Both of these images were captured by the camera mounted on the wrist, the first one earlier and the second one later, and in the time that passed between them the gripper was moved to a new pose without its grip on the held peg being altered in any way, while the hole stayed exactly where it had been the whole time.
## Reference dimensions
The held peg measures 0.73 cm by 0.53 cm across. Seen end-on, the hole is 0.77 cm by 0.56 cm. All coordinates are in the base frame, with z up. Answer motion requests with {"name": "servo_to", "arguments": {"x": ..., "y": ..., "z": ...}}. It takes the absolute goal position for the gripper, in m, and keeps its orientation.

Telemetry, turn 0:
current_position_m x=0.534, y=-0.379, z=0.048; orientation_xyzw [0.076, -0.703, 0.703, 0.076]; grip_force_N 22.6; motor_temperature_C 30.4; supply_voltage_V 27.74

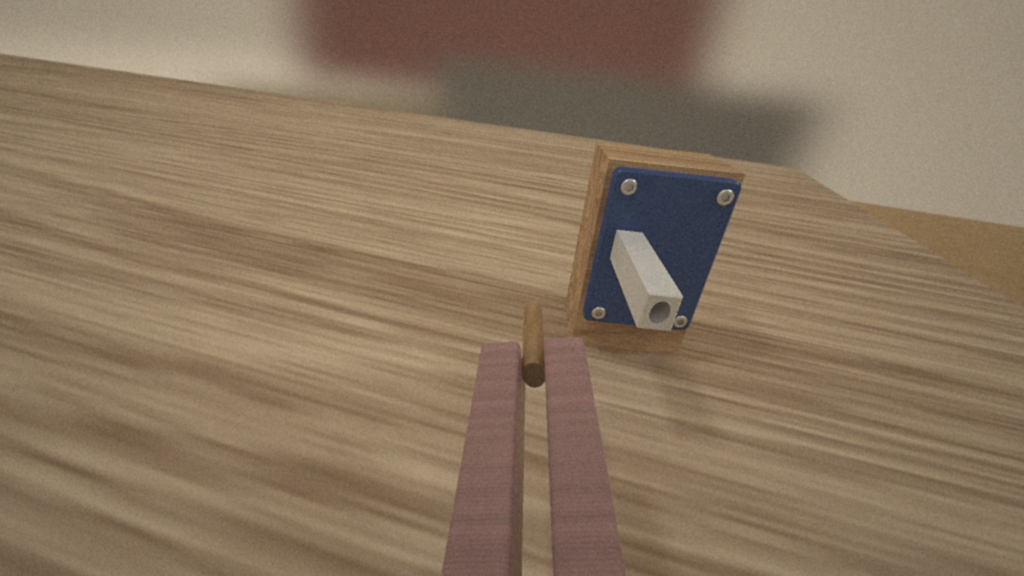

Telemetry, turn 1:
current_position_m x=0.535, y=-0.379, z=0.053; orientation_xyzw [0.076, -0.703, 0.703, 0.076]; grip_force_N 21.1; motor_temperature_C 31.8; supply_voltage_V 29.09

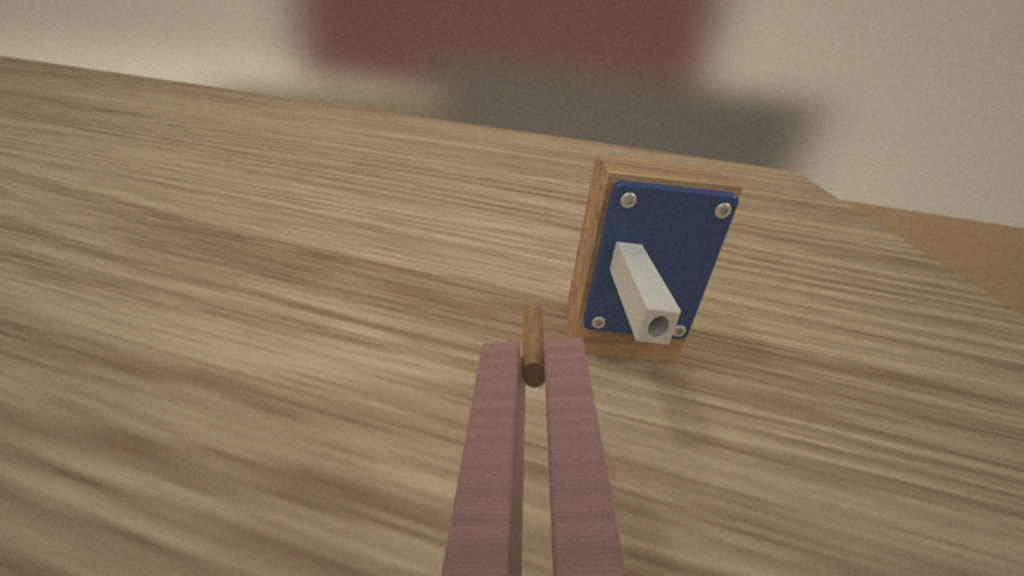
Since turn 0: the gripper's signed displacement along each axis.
x=0.001, y=0.000, z=0.005
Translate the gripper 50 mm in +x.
{"name": "servo_to", "arguments": {"x": 0.585, "y": -0.379, "z": 0.053}}
